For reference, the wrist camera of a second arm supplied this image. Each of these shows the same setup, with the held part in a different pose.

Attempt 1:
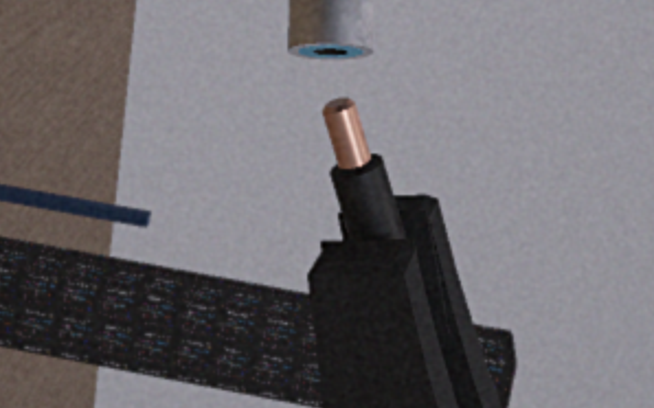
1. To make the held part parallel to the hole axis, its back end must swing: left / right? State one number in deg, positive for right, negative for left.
-17
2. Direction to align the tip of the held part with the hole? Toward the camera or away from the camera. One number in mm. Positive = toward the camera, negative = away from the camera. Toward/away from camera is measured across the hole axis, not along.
-3.8
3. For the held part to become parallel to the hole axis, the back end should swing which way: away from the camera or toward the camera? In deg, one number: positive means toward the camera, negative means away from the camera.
27
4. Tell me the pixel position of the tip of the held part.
(337, 102)

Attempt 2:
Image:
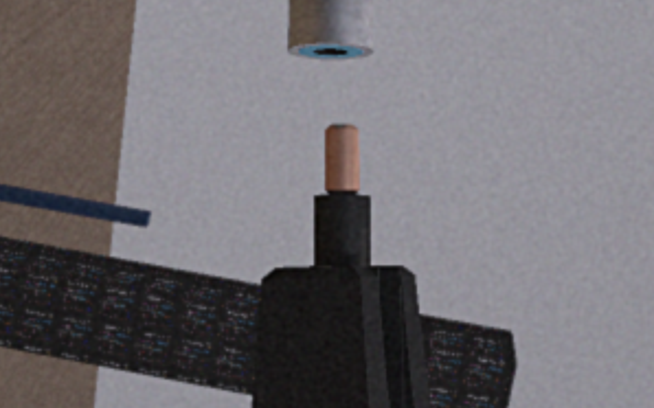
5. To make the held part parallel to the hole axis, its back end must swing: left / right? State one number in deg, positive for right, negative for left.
0
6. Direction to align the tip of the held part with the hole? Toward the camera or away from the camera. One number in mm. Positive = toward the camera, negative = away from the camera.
-0.6
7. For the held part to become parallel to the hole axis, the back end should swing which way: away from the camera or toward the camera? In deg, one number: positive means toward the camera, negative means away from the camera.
1
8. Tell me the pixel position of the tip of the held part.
(342, 125)

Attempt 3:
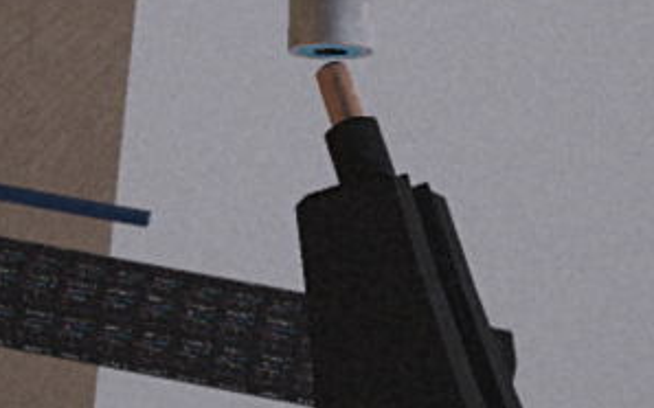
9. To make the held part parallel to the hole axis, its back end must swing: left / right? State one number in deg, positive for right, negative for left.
-18
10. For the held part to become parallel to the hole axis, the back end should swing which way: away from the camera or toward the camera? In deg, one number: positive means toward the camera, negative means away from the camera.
-12
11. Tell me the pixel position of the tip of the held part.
(329, 66)

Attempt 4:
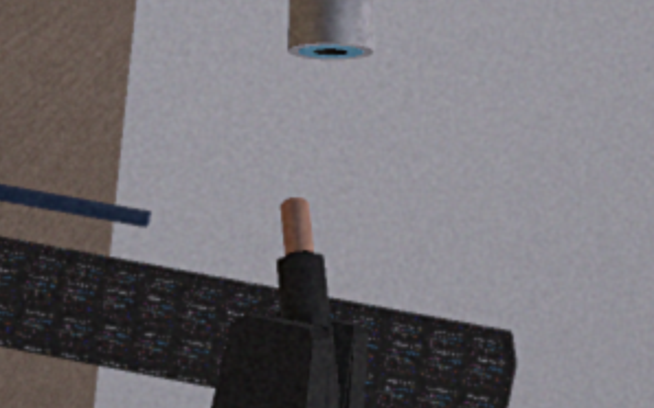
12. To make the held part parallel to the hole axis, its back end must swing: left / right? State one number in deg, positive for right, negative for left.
-7
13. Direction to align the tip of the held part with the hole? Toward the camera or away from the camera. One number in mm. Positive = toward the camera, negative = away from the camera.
33.4
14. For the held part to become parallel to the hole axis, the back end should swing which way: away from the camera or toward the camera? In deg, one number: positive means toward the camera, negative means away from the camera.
-12
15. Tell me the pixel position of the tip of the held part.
(294, 200)

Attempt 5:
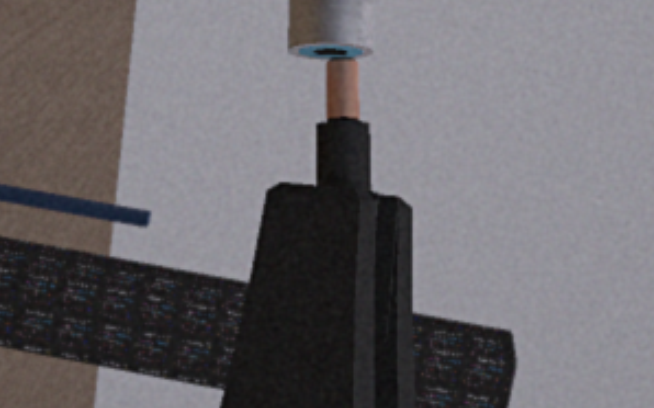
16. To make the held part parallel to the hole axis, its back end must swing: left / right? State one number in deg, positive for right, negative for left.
-1
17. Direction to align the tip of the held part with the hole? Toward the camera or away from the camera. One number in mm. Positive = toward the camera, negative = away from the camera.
4.7
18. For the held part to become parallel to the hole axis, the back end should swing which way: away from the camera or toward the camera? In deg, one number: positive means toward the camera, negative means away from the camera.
-1
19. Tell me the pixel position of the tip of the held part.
(342, 58)

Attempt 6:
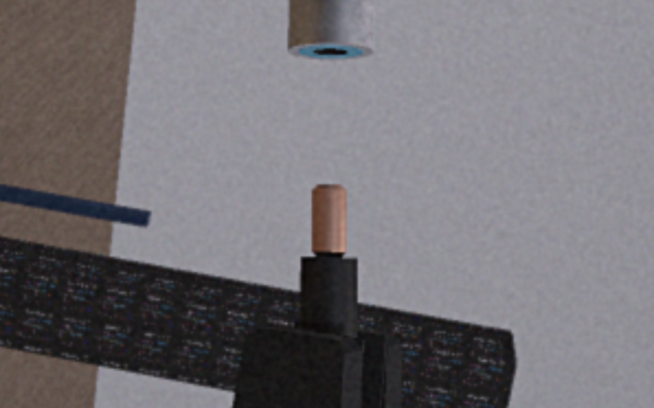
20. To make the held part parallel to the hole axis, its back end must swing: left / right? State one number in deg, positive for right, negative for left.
0
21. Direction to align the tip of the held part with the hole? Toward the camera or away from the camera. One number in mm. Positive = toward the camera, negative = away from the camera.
0.0
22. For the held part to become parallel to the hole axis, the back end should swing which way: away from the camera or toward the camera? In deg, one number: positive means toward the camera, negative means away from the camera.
0
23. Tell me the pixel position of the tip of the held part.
(329, 185)

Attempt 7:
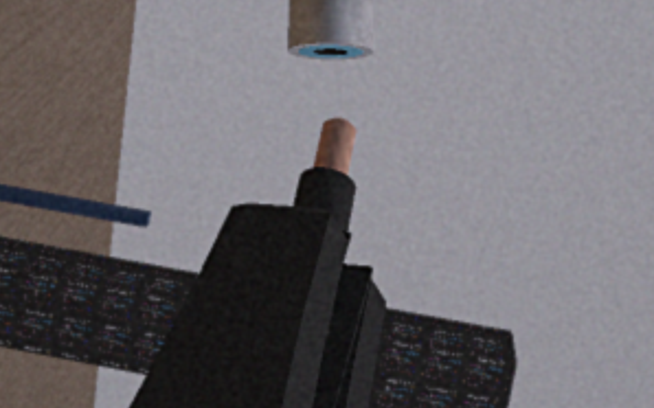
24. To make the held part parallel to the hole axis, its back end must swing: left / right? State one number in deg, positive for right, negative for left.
10
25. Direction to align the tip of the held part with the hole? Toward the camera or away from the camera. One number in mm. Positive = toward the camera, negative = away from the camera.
-0.5
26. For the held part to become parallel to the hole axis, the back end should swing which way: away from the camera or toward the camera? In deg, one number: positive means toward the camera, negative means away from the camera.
-27
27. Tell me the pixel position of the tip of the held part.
(340, 124)

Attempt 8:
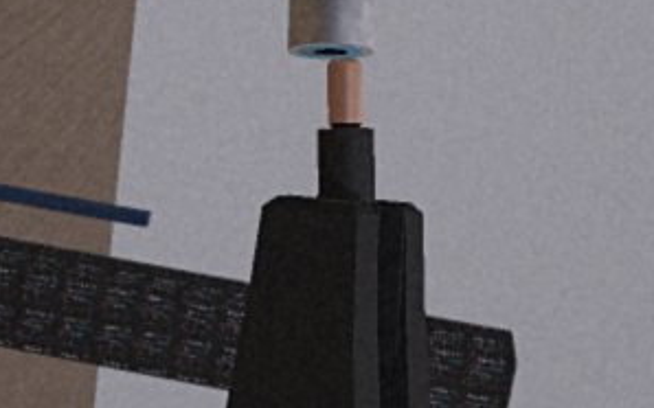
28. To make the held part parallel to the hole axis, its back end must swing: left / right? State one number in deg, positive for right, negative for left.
-1
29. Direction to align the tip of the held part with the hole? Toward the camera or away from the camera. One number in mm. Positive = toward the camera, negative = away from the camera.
-5.1
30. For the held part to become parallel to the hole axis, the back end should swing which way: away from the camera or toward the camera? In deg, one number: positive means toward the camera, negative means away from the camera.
3
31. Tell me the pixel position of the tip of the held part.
(344, 59)
